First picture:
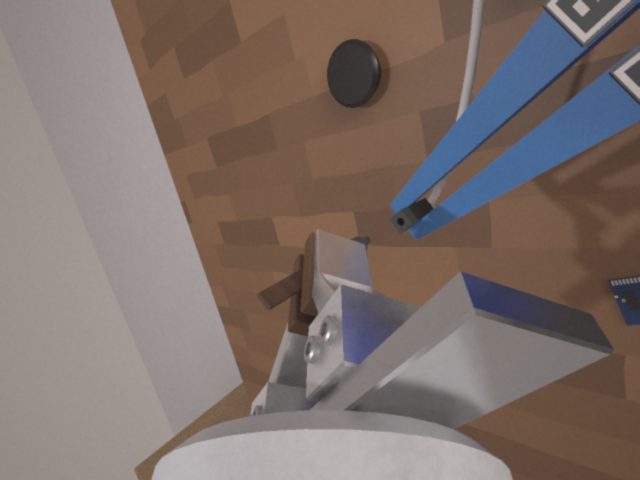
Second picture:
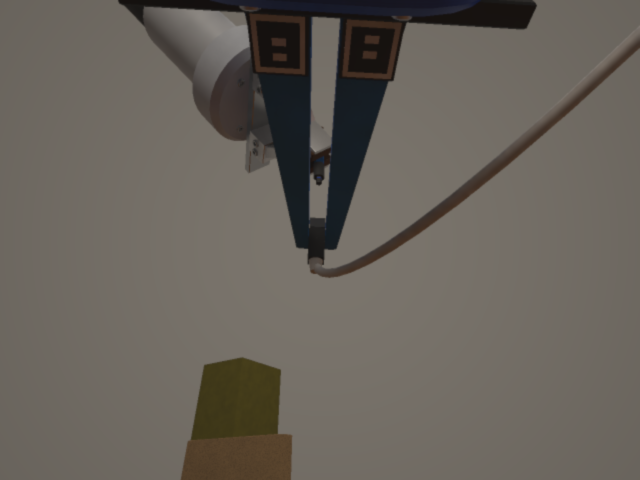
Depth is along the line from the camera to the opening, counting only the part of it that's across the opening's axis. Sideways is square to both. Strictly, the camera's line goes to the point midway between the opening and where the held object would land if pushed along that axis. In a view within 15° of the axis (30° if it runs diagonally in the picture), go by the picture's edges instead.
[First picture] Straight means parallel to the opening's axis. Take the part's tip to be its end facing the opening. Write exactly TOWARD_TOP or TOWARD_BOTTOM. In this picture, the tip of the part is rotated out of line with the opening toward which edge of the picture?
TOWARD_TOP

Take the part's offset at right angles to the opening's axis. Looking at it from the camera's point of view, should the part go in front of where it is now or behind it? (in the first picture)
behind
